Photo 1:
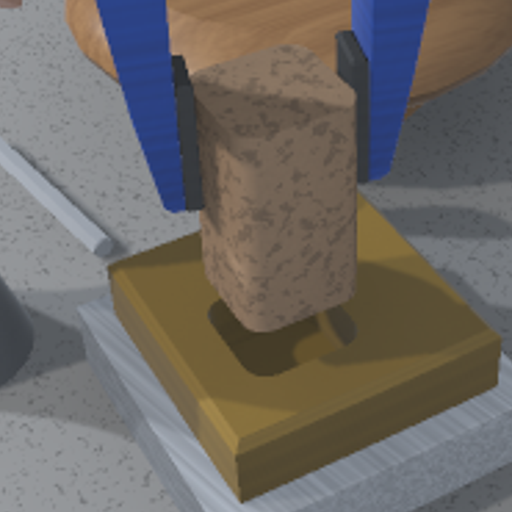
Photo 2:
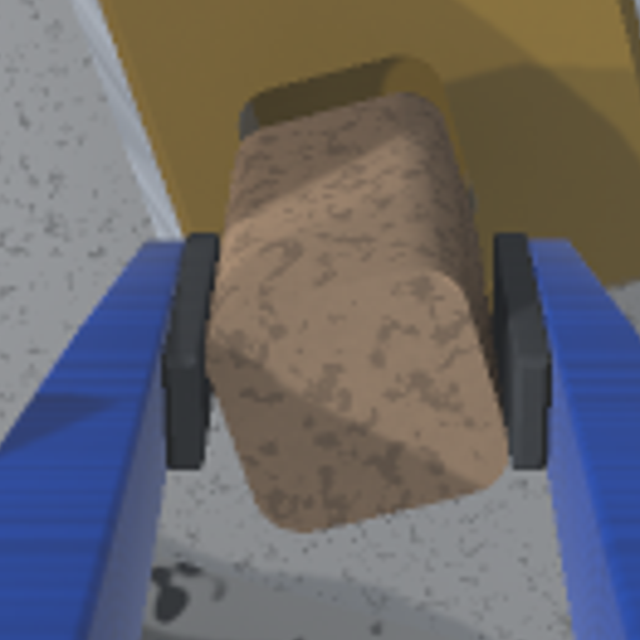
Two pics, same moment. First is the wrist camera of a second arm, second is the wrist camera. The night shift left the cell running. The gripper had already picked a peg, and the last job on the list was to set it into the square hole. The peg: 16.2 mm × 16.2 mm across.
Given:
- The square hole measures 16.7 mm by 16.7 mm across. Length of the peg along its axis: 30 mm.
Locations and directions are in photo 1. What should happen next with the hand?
It's lined up and straight, so guide it straight in.
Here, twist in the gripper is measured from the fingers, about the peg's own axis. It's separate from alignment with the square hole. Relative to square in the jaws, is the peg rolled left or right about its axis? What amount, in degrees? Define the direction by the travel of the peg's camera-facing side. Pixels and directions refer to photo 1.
Right, 16 degrees
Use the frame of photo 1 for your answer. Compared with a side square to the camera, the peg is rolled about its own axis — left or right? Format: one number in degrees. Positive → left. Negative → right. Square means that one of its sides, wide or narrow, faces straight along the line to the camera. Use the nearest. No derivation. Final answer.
-26
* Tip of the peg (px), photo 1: (279, 279)
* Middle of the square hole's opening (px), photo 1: (281, 321)
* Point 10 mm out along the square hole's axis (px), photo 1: (278, 266)
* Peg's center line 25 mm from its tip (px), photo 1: (272, 121)
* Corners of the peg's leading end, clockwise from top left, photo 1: (196, 264), (303, 224), (365, 293), (253, 339)
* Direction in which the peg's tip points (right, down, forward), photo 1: [0.03, 0.77, 0.64]
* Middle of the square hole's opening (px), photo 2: (358, 166)
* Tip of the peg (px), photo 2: (358, 206)
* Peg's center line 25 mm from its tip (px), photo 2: (358, 367)
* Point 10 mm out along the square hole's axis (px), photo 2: (356, 219)
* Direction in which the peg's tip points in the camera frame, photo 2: [0.00, -0.38, 0.92]
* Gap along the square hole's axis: 7.7 mm
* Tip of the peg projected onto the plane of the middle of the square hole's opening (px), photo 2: (359, 166)
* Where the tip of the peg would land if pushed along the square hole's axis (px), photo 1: (282, 321)
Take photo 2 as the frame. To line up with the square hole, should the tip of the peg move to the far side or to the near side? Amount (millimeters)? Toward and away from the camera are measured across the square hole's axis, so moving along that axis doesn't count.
0.0 mm
